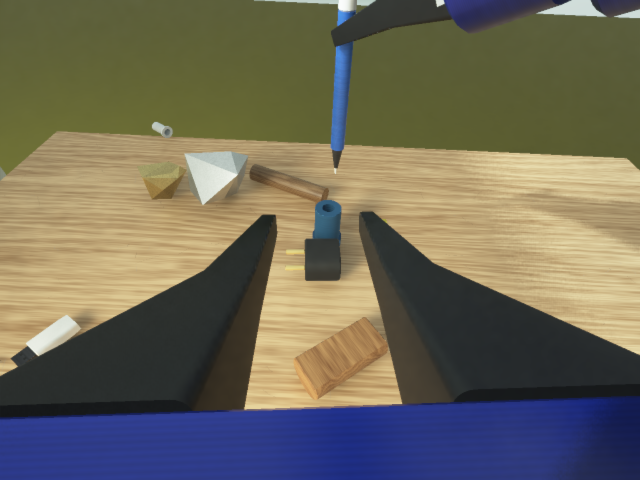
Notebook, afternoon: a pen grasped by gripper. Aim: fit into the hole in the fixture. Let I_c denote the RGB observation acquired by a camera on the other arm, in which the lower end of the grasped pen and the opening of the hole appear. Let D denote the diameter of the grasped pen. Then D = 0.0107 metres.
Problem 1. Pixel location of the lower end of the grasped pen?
[335, 173]
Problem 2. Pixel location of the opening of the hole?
[328, 207]
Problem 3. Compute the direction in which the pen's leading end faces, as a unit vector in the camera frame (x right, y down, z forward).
[-0.03, 0.70, 0.71]
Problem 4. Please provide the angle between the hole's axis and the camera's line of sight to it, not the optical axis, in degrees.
50
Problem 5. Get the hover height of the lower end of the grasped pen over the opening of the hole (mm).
37
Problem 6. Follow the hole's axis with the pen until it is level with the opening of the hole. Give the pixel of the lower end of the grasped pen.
[333, 207]
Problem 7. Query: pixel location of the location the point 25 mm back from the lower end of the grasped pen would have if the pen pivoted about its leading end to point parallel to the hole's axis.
[337, 147]
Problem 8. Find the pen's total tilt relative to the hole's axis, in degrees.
0
